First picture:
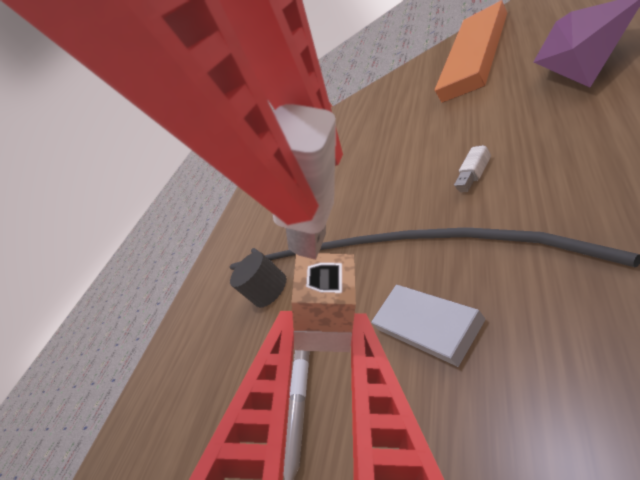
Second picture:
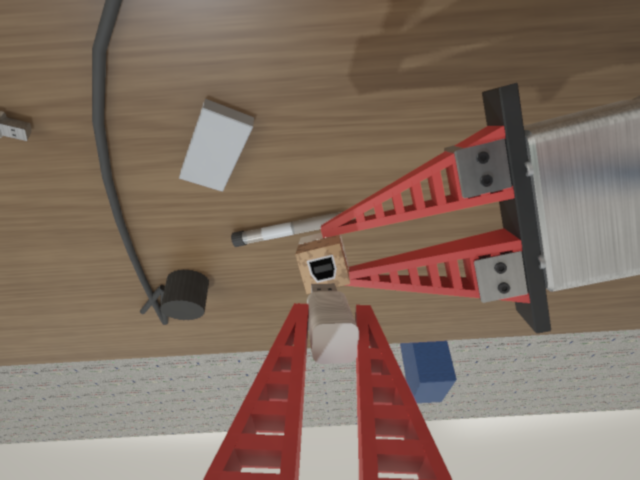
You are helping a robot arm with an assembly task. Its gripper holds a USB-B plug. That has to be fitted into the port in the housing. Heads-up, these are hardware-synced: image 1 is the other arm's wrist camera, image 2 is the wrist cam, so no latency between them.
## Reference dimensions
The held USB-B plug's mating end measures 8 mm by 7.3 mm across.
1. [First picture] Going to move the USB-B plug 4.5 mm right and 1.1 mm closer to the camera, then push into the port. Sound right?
No. Swing the USB-B plug's rear end 7° farther from the camera, pivoting on its tip. Twist it 15° counterclockwise, as seen from its rear end. Then make that move, and push it straight in.
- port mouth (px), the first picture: [324, 277]
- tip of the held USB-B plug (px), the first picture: [306, 243]
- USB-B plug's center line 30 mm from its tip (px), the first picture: [299, 145]
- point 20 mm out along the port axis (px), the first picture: [326, 220]
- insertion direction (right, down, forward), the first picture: [-0.01, 0.70, 0.71]
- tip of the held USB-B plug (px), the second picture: [322, 293]
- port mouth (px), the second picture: [322, 269]
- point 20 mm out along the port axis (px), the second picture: [320, 290]
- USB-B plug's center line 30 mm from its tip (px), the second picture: [333, 336]
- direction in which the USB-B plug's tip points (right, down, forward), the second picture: [-0.09, -0.24, 0.97]
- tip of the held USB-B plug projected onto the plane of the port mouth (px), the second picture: [323, 281]
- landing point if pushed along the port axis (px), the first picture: [307, 273]
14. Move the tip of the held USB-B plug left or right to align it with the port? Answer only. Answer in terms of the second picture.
left
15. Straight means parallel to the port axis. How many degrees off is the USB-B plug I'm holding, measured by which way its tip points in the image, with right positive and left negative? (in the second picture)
-7°
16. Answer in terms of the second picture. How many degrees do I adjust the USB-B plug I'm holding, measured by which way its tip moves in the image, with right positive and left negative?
7°
